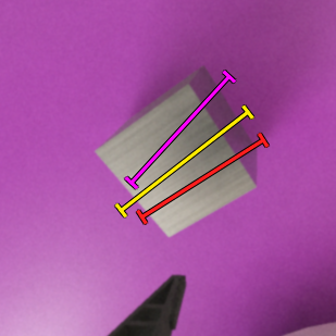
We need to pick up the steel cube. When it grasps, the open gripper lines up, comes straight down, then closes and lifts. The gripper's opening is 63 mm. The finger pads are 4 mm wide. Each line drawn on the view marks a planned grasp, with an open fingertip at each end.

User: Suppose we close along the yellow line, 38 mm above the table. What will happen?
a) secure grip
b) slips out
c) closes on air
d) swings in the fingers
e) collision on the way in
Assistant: a
